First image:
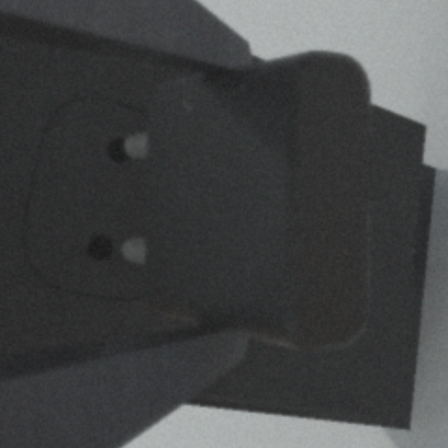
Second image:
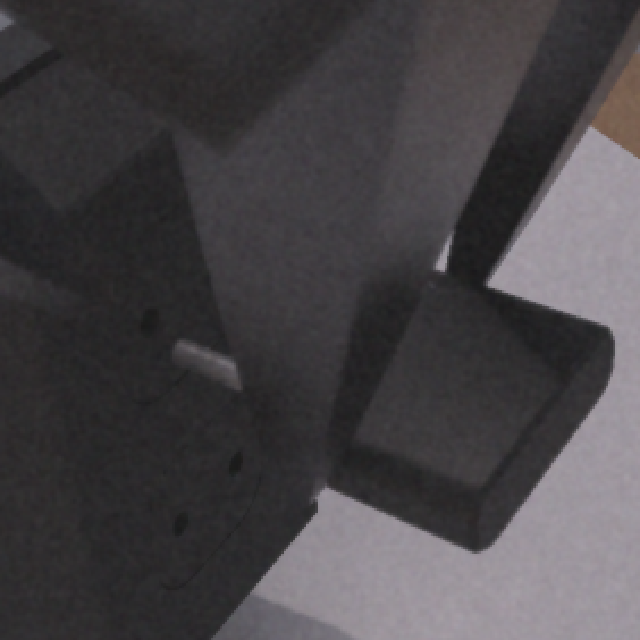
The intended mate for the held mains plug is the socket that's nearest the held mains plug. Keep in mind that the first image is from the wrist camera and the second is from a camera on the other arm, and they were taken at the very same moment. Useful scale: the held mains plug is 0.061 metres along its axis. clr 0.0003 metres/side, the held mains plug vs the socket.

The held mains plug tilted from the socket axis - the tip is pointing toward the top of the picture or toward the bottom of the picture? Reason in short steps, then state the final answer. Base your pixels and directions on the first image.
Tip at [133, 197]
50 mm back along its center line: [286, 199]
If it were straight, that would be at [293, 160]
The difference has a component of 36.5 px toward the bottom of the picture
At about 7.16 px/mm, that's 36.5 / 7.16 = 5.1 mm
Its back end leans asin(5.1 / 50) = 6° that way, so its tip points toward the top of the picture
So: up

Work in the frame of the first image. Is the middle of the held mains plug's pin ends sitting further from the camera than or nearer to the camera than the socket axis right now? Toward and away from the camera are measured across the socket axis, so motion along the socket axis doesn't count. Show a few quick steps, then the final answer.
The first image: tip at [133, 197], socket at [110, 198]
The second image: tip at [214, 311], socket at [182, 292]
Let g be the gap along the axis, d the offset away from the first image's camera, and s the offset downward in the first image
s ≈ 0.9 mm
In the first image it looks 4.0 mm out along the axis: 0.43 g + 0.91 d - 0.01 s = 4.0
In the second image it looks 5.7 mm out along the axis: 0.85 g + 0.47 d - 0.22 s = 5.7
Solving: g = 6.1 mm, d = 1.5 mm
So: further

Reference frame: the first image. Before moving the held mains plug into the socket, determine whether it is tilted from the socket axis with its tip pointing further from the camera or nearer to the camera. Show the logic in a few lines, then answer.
If it were straight, the held mains plug would be seen about 27° from end-on
It's seen about 24° from end-on
Its back end leans 27 - 24 = 3° nearer to the camera, so its tip points further from the camera
So: further

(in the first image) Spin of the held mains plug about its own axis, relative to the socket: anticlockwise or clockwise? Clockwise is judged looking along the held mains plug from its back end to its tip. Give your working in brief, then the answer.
Across its tip, its midline runs from [132, 260] to [134, 135]
Matched to the socket, that would run from [118, 259] to [148, 137]
So it's rolled about 13° anticlockwise
So: anticlockwise
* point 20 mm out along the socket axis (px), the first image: [160, 186]
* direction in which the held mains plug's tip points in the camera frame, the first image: [-0.61, 0.01, 0.79]
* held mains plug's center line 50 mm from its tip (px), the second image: [481, 415]
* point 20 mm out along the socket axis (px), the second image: [288, 322]
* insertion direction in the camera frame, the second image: [-0.84, -0.34, 0.41]
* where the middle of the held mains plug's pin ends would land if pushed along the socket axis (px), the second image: [183, 302]
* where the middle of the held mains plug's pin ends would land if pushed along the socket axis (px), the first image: [119, 201]

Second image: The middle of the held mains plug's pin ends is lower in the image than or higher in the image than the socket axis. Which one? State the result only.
lower

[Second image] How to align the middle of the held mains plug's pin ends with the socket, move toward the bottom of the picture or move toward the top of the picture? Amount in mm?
up, 1.5 mm

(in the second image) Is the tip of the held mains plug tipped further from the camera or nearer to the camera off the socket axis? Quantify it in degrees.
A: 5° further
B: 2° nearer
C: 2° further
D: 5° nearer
A

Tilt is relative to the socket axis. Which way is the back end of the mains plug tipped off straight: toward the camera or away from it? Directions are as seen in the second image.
The back end is tipped toward the camera.
